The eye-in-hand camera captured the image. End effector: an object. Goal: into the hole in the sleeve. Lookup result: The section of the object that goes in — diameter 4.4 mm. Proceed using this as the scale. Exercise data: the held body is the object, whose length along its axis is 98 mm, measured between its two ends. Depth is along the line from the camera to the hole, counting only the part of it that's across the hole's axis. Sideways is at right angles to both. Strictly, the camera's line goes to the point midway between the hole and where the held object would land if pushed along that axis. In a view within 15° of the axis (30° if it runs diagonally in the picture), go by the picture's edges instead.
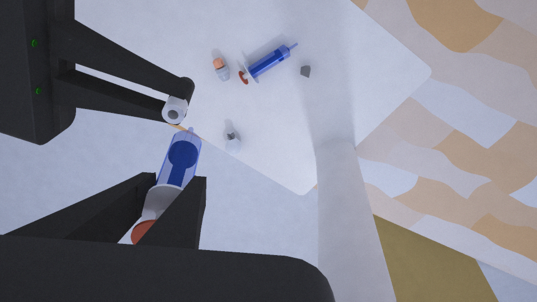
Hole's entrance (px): x=172, y=114
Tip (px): x=191, y=128
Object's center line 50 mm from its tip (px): x=177, y=173
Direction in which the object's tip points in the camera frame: [-0.05, -0.57, 0.82]
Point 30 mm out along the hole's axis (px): x=162, y=138
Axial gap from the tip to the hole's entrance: 0.8 mm
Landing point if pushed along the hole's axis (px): x=191, y=128
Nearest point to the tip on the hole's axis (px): x=172, y=115
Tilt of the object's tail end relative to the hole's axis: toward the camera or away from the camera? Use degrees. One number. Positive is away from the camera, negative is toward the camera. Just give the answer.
0
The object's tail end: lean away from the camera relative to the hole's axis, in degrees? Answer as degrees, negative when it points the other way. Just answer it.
0
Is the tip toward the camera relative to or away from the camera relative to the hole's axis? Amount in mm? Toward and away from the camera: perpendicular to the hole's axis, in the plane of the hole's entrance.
Away, 5.4 mm
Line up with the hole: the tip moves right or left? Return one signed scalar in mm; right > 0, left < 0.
-14.7
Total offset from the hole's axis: 15.6 mm
